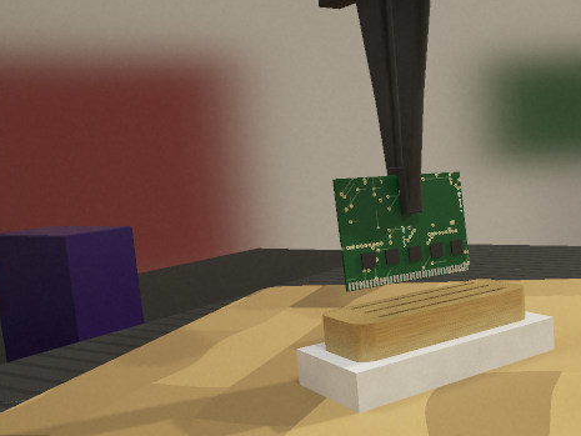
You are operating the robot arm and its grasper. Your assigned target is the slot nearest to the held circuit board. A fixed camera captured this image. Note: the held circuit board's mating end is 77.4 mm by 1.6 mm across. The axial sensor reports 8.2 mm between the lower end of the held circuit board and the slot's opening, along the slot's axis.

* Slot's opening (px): (416, 294)
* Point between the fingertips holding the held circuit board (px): (406, 212)
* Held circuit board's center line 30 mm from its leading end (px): (405, 222)
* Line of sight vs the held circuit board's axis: 85°
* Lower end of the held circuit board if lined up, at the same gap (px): (415, 279)
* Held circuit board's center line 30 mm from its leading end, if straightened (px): (408, 222)
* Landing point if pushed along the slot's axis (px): (413, 295)

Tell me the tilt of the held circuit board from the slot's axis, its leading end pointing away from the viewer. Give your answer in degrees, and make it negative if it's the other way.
-6

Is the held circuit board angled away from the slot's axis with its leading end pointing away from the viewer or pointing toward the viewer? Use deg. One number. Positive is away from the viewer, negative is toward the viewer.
-6

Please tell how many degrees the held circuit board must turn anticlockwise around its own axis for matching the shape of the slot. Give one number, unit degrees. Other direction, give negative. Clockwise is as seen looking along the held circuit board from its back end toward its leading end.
0

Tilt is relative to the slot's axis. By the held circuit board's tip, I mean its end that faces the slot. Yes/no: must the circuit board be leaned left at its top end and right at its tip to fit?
no

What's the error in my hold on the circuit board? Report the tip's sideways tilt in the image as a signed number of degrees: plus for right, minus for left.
3°

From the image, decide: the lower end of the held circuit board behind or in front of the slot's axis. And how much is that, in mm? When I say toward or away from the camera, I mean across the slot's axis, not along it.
Hard to tell from this view: somewhere between 5.0 mm in front and 8.0 mm behind. A closer look or another angle would help.
